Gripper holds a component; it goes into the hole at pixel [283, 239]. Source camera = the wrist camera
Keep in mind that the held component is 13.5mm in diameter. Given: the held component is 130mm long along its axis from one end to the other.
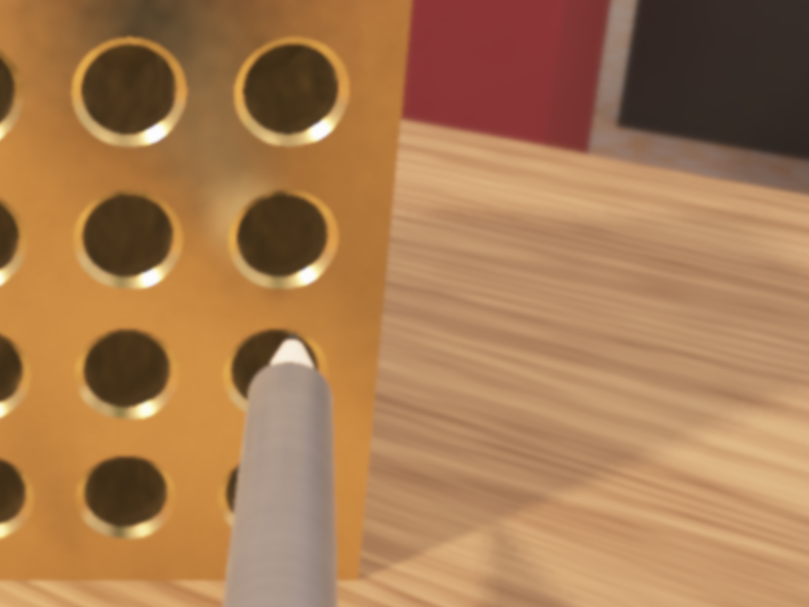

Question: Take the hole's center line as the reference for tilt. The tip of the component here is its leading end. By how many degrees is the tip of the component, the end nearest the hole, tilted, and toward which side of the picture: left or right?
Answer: 7° to the right
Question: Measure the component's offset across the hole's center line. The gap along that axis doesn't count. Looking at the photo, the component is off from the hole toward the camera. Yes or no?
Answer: No
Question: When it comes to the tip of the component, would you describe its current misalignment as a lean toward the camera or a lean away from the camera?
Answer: Away
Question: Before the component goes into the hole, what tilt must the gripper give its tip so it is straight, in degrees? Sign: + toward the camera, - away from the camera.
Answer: +10°
